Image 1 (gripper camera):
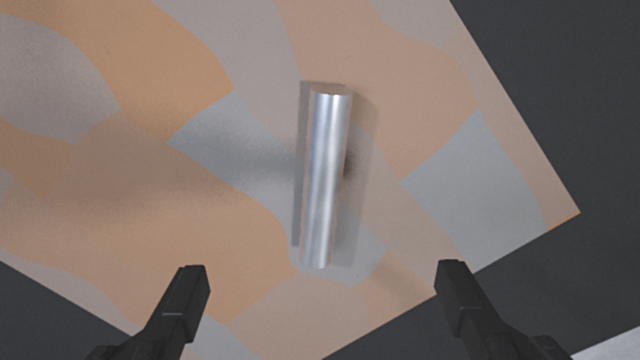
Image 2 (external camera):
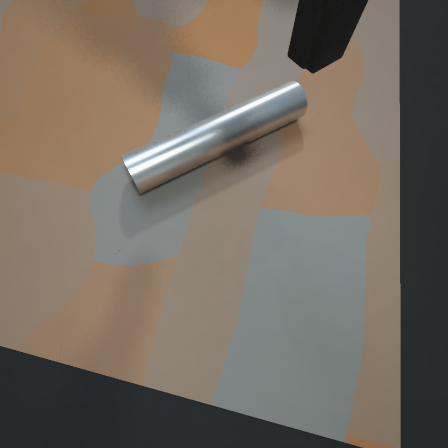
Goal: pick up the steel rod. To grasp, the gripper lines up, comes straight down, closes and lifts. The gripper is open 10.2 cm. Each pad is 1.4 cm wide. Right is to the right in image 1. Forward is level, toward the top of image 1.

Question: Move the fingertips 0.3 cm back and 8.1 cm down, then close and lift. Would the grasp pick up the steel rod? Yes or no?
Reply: No
